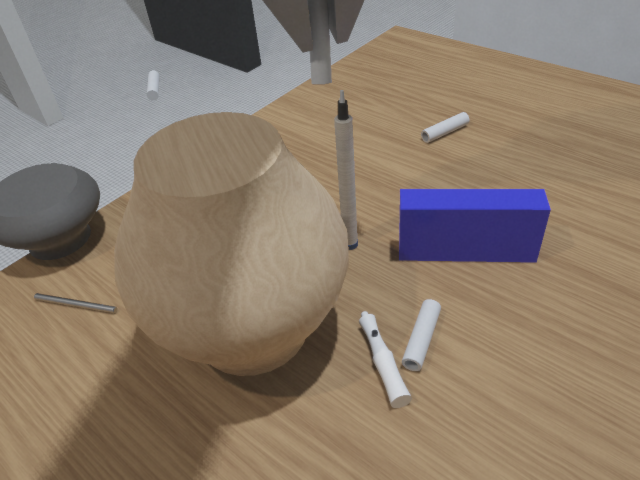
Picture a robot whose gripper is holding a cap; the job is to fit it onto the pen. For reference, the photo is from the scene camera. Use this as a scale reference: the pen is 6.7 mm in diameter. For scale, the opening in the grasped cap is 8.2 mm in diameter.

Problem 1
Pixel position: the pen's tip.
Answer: (341, 90)
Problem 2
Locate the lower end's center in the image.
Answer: (321, 83)
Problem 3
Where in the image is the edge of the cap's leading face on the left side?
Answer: (311, 83)
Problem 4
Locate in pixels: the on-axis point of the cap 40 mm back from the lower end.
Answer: (317, 9)
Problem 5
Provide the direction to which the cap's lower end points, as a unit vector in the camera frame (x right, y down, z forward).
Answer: [0.05, 0.92, 0.38]
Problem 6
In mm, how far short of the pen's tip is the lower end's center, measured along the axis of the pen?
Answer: 2.9 mm
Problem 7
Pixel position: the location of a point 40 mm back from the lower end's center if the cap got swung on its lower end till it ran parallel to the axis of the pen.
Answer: (316, 14)
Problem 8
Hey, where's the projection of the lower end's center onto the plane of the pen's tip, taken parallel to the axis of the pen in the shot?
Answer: (322, 87)
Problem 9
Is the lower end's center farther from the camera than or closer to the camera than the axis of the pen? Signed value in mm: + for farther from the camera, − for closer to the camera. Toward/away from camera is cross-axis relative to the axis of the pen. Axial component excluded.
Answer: 5.3
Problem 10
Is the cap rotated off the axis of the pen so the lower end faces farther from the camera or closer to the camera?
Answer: Closer
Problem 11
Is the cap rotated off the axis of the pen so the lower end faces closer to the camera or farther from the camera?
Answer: Closer
